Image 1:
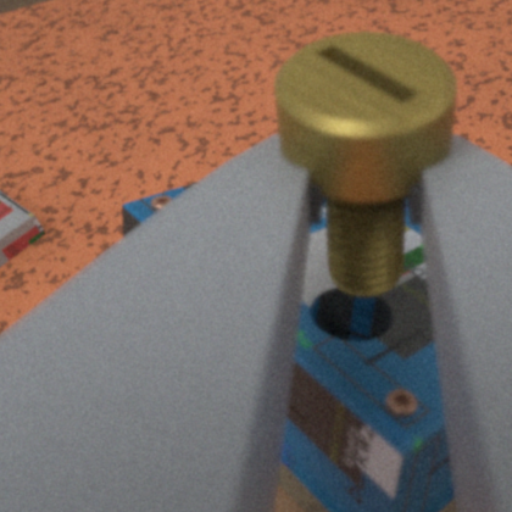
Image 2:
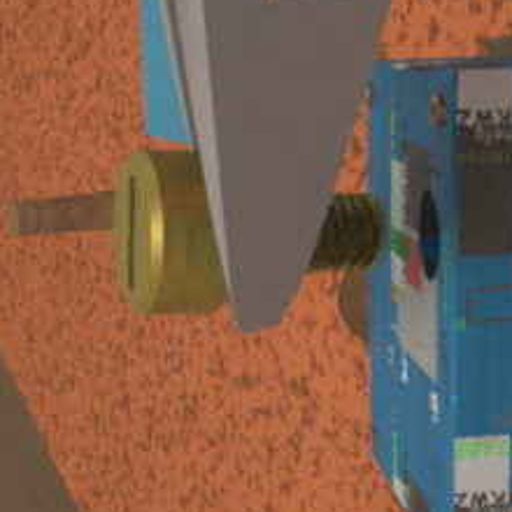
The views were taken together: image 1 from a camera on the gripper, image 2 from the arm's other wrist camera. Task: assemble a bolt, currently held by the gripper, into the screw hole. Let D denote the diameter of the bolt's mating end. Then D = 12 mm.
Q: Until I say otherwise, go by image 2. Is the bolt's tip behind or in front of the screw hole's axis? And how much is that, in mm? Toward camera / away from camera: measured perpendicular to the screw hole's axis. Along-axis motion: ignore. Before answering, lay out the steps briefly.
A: Image 2: tip at (370, 232), screw hole at (428, 235)
Image 1: tip at (365, 269), screw hole at (351, 312)
Let g be the gap along the axis, d the offset away from image 2's camera, and s the offset downward in image 2
s ≈ -1.0 mm
In image 2 it looks 8.6 mm out along the axis: 0.97 g + 0.23 d = 8.6
In image 1 it looks 1.2 mm across the axis (right is positive): 0.53 d - 0.85 s = 1.2
Solving: g = 8.7 mm, d = 0.7 mm
So: Behind, 0.7 mm
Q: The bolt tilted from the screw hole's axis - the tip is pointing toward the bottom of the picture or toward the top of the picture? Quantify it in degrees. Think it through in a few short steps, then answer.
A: Tip at (370, 232)
30 mm back along its center line: (175, 232)
If it were straight, that would be at (167, 241)
The difference has a component of 8.2 px toward the top of the picture
At about 7.06 px/mm, that's 8.2 / 7.06 = 1.2 mm
Its rear end leans asin(1.2 / 30) = 2° that way, so its tip points toward the bottom of the picture
So: Down, 2 degrees
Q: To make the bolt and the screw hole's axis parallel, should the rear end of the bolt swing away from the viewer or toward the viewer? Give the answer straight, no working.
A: Away
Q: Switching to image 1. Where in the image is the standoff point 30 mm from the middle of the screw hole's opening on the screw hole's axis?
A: (375, 147)
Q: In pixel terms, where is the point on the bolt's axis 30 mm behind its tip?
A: (365, 114)
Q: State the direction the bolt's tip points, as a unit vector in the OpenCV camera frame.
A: [0.00, 0.77, 0.64]
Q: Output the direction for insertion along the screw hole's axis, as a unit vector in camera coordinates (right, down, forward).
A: [-0.12, 0.89, 0.44]
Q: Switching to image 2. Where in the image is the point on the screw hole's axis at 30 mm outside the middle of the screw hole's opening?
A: (227, 245)
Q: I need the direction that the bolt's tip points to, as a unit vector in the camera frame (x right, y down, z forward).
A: [0.93, -0.05, 0.36]
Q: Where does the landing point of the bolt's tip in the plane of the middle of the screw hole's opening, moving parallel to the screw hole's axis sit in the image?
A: (427, 229)
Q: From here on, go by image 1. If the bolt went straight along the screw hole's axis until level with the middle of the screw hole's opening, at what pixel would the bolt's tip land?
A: (359, 313)
